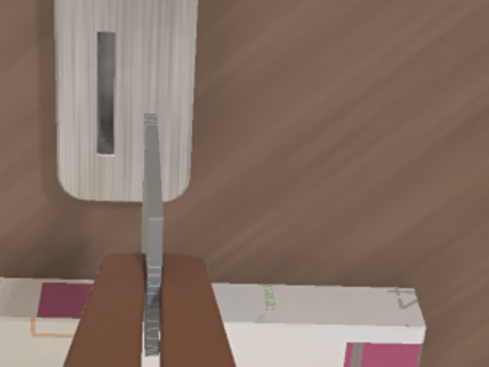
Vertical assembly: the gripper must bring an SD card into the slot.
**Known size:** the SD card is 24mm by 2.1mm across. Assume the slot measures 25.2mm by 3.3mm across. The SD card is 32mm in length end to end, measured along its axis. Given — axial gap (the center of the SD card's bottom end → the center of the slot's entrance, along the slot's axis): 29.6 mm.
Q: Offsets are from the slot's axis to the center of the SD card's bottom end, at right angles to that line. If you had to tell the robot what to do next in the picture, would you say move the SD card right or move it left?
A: I'd say move it left.

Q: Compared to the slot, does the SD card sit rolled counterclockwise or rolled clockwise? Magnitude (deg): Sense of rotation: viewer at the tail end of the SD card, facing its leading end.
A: 0°
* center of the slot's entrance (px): (105, 95)
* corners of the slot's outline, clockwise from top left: (96, 32), (114, 33), (113, 155), (96, 154)
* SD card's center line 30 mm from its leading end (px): (153, 282)
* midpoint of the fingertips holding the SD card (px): (153, 264)
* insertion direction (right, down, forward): [-0.03, -0.48, 0.87]
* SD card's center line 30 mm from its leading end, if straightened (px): (145, 280)
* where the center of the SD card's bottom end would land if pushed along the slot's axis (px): (152, 100)
